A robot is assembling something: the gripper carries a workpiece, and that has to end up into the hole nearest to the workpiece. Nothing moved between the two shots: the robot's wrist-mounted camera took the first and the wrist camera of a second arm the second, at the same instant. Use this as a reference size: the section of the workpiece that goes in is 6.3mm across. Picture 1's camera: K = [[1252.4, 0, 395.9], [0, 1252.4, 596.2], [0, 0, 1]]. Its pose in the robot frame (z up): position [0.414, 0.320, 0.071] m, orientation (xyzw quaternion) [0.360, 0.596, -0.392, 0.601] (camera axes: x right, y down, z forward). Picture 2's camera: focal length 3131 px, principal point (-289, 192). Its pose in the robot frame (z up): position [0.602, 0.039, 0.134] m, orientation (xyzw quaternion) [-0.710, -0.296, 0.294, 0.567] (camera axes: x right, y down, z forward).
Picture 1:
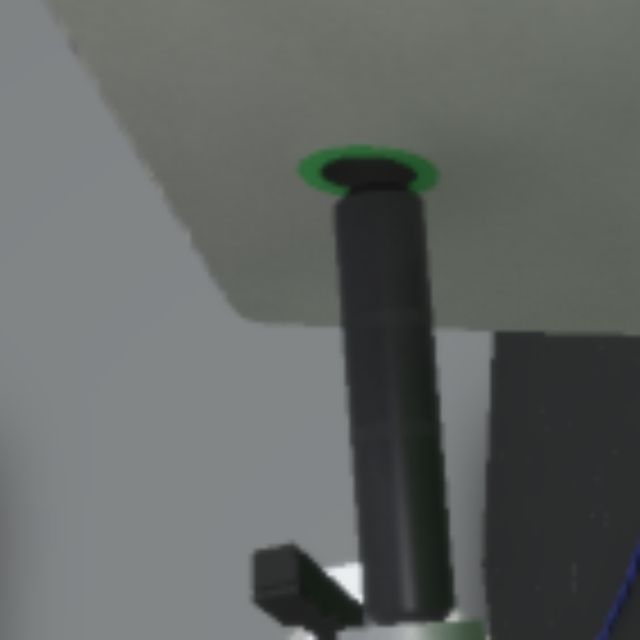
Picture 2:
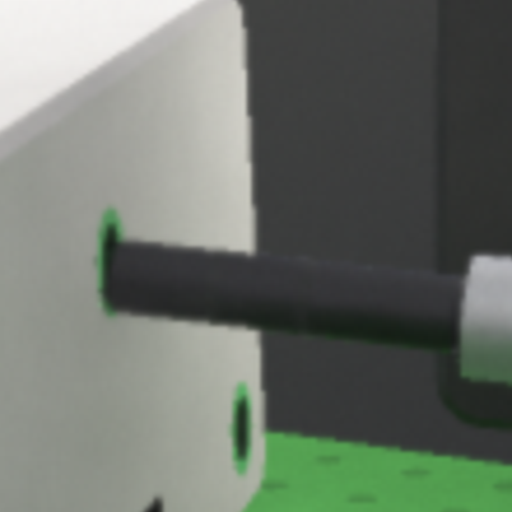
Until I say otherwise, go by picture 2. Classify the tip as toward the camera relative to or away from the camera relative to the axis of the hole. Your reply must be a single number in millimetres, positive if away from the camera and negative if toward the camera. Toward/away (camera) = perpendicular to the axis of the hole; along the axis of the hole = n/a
-2.3
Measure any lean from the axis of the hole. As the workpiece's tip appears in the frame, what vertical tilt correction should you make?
Tip tilted down
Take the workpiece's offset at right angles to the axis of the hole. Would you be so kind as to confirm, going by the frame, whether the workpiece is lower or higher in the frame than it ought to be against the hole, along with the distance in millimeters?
Lower, 1.1 mm
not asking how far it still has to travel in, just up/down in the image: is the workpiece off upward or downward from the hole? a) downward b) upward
a
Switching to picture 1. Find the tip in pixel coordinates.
(377, 193)
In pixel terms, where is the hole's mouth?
(368, 173)
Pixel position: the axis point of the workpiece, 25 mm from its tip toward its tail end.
(405, 552)
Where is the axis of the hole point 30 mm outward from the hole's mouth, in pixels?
(352, 619)
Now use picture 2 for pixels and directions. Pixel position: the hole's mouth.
(111, 262)
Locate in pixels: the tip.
(108, 274)
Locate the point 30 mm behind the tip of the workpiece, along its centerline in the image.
(469, 316)
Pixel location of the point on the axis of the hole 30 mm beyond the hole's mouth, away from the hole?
(469, 263)
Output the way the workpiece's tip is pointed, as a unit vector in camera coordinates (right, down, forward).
[-0.93, -0.10, 0.35]
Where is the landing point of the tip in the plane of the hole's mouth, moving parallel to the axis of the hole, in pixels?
(103, 274)
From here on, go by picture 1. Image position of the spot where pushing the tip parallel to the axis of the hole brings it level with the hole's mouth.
(377, 187)
